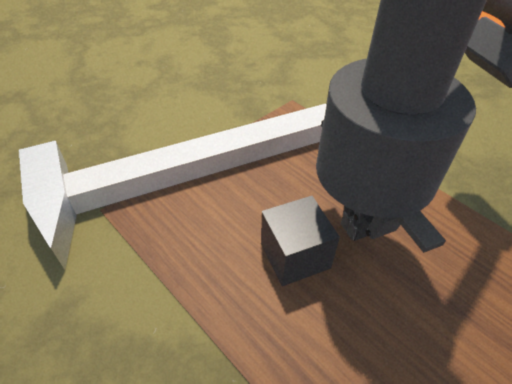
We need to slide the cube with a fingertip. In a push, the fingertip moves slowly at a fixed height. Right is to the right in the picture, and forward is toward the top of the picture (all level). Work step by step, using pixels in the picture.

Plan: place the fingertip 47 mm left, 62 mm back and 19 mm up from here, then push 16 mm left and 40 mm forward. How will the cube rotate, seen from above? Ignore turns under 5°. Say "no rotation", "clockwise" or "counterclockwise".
Center of mass: (297, 240)
Path: (306, 288) to (278, 236)
Looking along the push, its line passes 14 mm left of the center of mass.
Pushing on the left turns it clockwise.
Answer: clockwise
